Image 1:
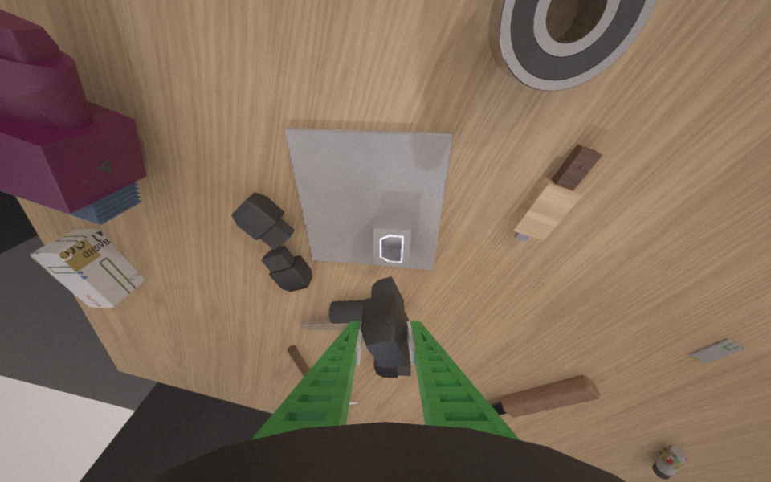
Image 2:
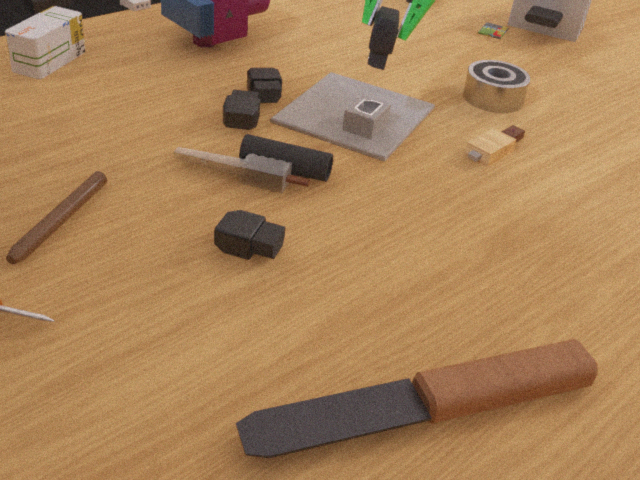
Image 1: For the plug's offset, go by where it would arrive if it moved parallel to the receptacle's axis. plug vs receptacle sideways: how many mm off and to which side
1.2 mm, right
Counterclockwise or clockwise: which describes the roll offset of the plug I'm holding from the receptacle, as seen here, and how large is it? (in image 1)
Counterclockwise, 21°.
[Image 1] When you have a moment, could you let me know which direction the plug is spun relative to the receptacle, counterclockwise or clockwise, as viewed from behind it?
Counterclockwise
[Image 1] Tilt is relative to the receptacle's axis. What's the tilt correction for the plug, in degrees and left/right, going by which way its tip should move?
7° right
